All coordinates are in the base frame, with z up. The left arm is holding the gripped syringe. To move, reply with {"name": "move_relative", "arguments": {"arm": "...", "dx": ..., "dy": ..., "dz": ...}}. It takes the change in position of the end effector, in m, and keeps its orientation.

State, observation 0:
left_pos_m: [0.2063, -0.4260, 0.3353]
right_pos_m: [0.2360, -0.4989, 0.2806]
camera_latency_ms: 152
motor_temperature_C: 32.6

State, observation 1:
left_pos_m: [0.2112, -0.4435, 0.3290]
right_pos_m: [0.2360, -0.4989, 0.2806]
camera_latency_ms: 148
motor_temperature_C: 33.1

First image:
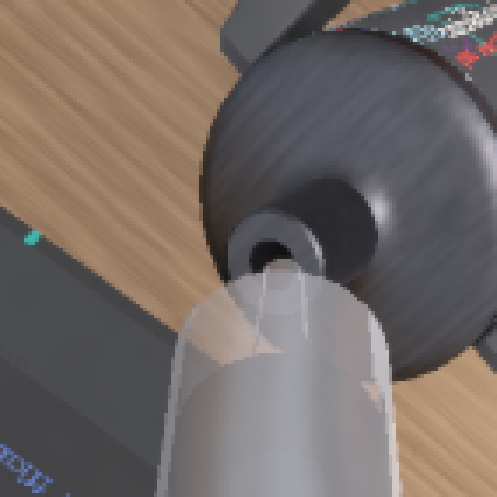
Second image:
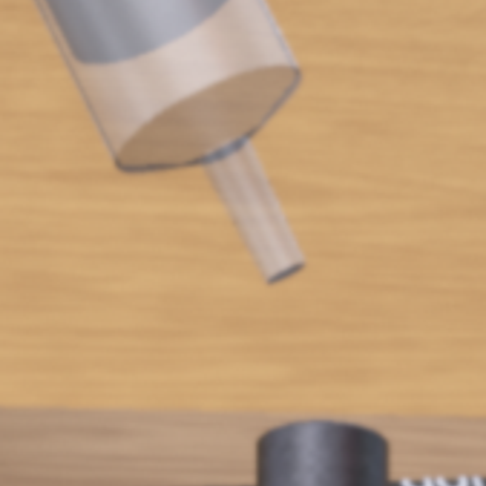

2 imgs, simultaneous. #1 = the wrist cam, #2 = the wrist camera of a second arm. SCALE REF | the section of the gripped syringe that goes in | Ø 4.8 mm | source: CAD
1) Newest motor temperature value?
33.1 C
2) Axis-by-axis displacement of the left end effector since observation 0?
[0.0049, -0.0175, -0.0063]
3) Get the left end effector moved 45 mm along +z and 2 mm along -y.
{"name": "move_relative", "arguments": {"arm": "left", "dx": 0.0000, "dy": -0.0020, "dz": 0.0450}}
